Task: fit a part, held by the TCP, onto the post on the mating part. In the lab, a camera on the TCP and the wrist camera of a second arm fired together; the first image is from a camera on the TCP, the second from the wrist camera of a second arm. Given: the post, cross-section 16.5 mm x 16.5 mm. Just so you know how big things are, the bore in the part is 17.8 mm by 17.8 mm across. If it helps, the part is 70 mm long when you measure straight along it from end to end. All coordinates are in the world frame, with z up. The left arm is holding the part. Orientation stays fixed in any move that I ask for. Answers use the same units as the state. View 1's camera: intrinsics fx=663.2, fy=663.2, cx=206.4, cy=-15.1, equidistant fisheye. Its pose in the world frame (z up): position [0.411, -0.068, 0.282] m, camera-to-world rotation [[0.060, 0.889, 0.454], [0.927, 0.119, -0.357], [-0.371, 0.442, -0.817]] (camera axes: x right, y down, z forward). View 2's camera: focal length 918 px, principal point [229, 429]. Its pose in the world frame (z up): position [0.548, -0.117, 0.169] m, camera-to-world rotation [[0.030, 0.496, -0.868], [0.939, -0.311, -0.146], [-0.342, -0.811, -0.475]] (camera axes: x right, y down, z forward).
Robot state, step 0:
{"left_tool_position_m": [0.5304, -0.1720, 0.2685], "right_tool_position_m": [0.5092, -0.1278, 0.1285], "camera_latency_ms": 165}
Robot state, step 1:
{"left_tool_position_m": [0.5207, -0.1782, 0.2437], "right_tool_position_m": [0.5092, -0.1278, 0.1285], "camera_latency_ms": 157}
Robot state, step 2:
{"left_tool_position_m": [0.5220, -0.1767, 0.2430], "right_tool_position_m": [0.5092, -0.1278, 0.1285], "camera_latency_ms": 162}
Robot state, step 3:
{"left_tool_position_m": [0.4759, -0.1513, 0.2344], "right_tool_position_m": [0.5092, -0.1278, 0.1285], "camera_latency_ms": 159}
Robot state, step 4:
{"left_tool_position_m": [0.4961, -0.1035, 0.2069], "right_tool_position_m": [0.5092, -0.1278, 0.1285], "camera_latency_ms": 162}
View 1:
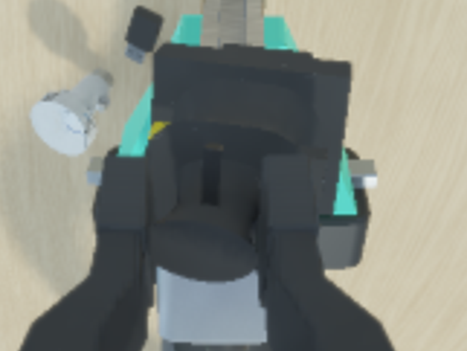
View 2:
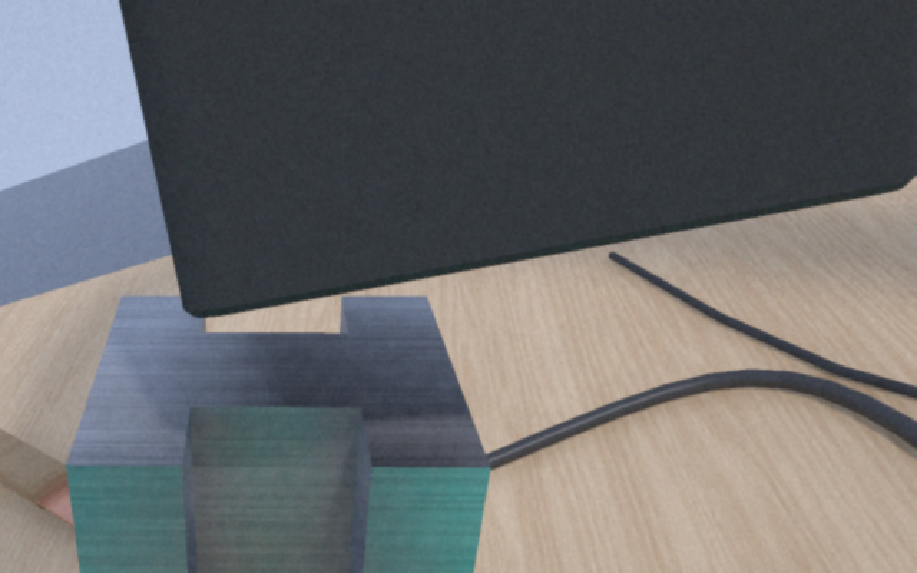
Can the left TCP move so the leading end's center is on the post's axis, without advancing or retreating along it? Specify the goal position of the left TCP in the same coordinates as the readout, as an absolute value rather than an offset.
[0.4960, -0.1114, 0.2097]
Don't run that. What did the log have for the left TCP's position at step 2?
[0.5220, -0.1767, 0.2430]
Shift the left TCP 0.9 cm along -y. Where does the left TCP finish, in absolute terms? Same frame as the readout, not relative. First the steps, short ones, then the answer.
Now at [0.4961, -0.1035, 0.2069]
Move by [0.0000, -0.0090, 0.0000]
x: 0.4961 + 0.0000 = 0.4961
y: -0.1035 - 0.0090 = -0.1125
z: 0.2069 + 0.0000 = 0.2069
Answer: [0.4961, -0.1125, 0.2069]
